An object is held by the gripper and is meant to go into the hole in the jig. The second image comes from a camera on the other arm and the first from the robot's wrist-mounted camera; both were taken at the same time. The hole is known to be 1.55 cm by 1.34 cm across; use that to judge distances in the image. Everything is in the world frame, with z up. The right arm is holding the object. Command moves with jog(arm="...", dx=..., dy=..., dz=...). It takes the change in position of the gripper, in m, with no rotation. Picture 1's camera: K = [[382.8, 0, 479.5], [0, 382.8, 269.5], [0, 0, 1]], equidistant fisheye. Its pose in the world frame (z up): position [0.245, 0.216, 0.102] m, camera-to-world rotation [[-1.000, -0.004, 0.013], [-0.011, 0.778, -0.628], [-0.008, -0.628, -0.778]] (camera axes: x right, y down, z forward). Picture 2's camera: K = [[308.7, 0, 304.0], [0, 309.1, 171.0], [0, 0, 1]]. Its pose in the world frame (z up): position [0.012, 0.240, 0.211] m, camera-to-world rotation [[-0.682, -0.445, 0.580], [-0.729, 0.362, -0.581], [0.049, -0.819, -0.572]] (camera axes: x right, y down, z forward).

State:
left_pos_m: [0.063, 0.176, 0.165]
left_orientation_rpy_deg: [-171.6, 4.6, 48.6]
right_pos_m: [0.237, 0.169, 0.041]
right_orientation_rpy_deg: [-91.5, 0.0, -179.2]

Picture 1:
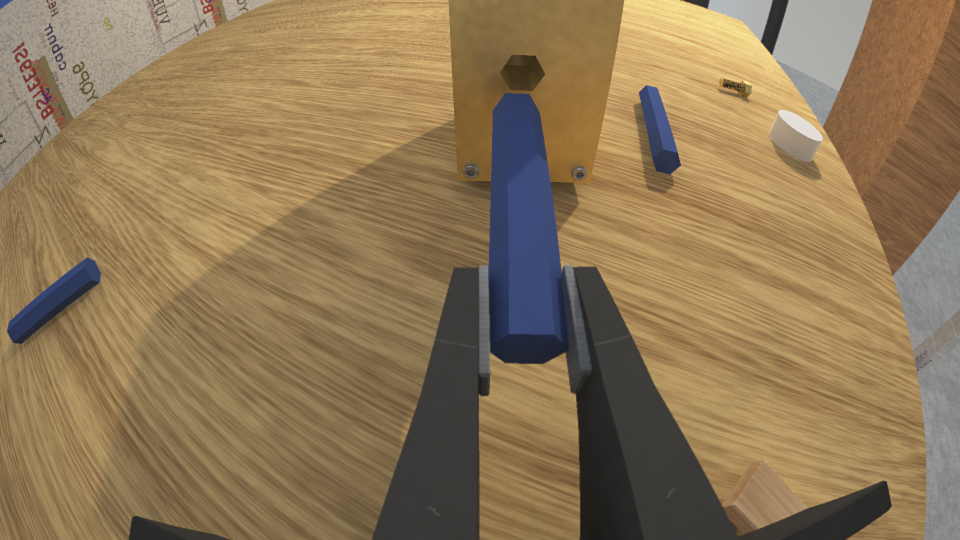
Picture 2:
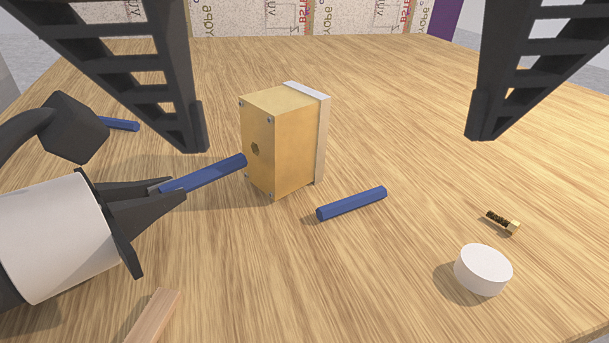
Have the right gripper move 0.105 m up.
jog(arm="right", dx=0.000, dy=0.000, dz=0.105)

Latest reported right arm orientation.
[-91.5, 0.0, -179.2]
